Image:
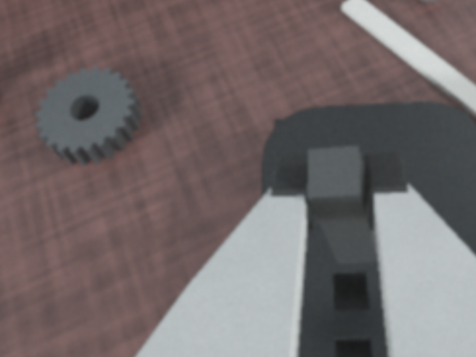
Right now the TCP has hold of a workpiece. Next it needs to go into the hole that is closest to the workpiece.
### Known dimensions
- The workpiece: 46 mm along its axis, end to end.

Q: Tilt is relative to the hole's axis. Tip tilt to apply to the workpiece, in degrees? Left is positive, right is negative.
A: +6°
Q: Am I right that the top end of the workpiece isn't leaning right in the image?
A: Yes
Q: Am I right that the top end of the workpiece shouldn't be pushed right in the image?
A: No
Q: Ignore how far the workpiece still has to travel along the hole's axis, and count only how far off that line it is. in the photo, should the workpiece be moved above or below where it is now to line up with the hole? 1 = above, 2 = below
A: 2
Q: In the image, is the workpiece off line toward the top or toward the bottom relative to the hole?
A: Toward the top
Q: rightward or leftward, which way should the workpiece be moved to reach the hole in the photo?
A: leftward
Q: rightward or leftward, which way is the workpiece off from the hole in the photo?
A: rightward
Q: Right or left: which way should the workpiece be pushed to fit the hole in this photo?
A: It should be pushed to the left.
